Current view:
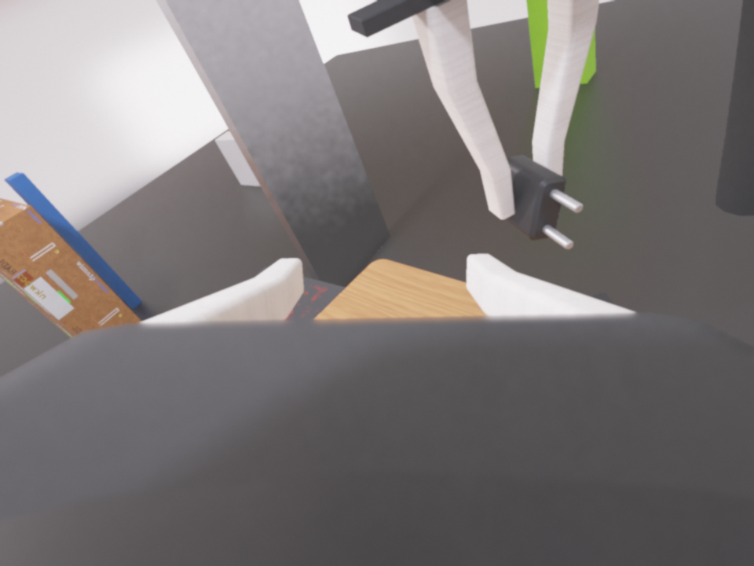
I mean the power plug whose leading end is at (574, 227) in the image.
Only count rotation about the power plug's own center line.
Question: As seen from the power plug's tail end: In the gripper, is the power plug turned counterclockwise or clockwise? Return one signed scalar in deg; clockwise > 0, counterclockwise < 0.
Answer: -19
